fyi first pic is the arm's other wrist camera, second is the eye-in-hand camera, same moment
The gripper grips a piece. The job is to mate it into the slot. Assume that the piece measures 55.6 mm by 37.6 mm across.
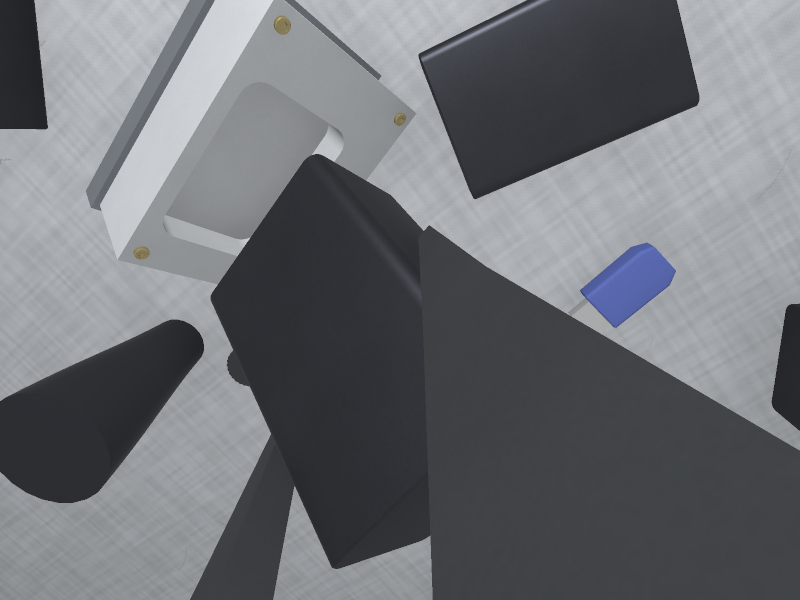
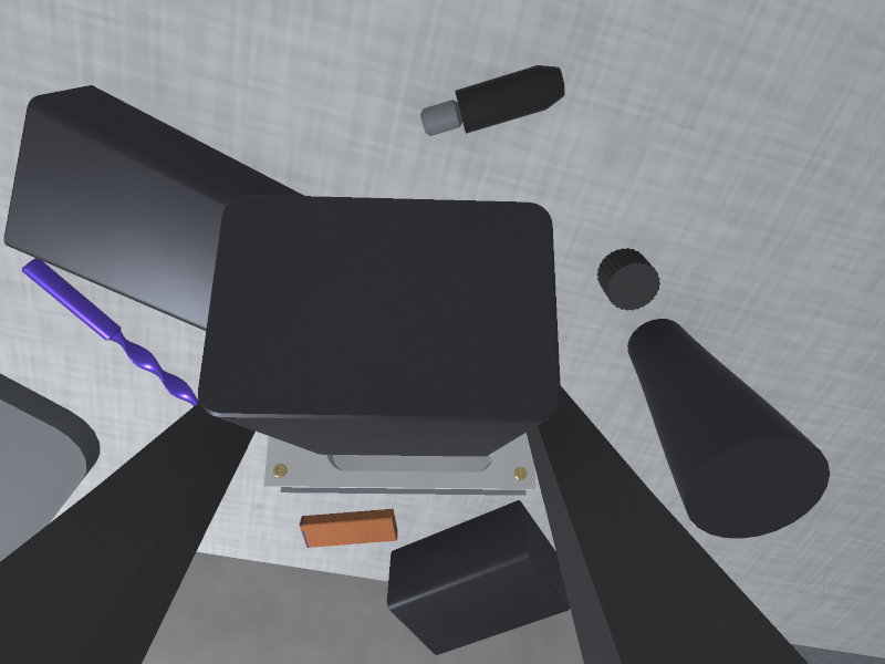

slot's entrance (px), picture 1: [257, 182]
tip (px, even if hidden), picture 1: [305, 247]
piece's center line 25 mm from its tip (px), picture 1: [341, 301]
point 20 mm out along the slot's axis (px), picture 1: [278, 214]
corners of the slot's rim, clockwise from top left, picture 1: [252, 72], [351, 138], [261, 263], [155, 231]
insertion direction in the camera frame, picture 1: [-0.51, -0.66, 0.54]
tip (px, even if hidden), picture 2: [404, 393]
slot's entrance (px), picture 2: [412, 411]
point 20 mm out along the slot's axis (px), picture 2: [410, 403]
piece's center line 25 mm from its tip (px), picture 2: [401, 376]
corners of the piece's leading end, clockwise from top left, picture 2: [319, 334], [492, 337], [494, 455], [310, 452]
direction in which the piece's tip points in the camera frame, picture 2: [-0.03, 0.28, 0.96]
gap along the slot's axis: 39.9 mm
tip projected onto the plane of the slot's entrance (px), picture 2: [408, 411]
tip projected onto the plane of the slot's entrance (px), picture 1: [259, 179]

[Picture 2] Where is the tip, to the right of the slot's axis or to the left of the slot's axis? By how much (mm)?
1.3 mm left

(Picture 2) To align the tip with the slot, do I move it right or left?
right

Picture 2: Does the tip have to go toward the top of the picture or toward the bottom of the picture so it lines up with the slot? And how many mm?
0.1 mm up
